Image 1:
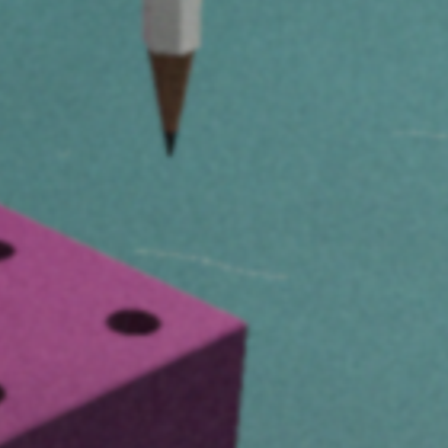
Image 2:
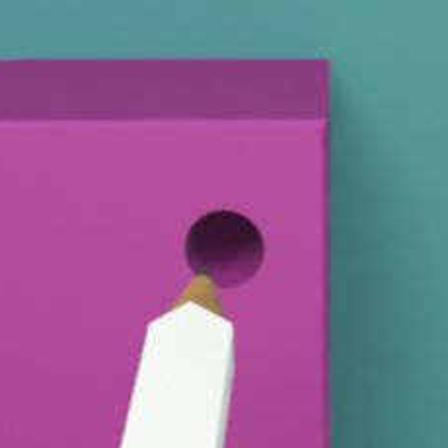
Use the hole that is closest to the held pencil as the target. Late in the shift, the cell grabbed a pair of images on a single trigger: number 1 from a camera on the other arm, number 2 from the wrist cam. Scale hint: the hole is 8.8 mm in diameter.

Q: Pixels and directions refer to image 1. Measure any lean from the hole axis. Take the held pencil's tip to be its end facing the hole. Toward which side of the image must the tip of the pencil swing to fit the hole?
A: Left
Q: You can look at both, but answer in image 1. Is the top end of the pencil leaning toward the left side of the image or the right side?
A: Left side
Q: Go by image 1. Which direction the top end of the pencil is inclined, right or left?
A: It is inclined to the left.
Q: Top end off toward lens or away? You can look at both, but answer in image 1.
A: toward
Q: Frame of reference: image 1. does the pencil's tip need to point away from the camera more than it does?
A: no
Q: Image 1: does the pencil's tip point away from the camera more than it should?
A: yes
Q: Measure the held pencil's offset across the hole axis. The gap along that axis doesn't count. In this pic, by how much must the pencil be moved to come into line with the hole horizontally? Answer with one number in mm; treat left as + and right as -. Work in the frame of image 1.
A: +3.8 mm
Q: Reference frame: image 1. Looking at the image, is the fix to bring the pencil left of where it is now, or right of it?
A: The fix is to bring it left.
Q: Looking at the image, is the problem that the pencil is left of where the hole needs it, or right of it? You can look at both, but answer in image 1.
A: It's right of it.
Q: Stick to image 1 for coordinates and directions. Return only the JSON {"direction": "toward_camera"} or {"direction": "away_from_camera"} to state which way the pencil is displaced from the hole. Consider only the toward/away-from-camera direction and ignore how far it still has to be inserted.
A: {"direction": "away_from_camera"}
